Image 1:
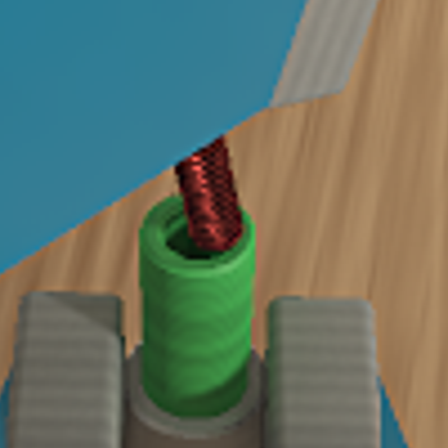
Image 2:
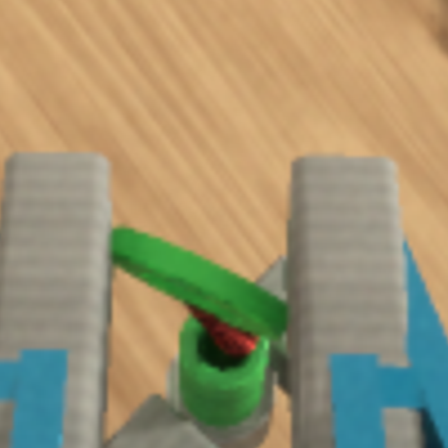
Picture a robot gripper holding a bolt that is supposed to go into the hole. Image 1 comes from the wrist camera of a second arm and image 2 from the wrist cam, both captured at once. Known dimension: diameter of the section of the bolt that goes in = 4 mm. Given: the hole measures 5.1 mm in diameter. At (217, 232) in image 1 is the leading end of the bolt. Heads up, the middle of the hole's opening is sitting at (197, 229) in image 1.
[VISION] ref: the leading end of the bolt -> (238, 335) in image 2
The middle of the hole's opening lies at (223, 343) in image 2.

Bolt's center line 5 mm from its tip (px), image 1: (206, 182)
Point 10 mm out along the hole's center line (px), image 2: (224, 313)
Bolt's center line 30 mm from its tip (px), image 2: (193, 278)
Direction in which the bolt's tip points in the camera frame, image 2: [0.17, 0.34, 0.92]
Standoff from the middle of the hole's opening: 0.5 mm
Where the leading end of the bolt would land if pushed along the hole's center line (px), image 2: (238, 337)
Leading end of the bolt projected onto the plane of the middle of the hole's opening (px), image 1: (217, 237)
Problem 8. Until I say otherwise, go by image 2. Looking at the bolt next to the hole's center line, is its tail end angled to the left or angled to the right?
Left
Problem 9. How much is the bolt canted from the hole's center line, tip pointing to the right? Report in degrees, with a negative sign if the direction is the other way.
8
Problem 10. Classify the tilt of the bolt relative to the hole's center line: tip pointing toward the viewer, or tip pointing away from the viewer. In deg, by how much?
Away, 7 degrees
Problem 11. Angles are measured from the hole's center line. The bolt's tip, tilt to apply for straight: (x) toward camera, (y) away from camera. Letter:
x
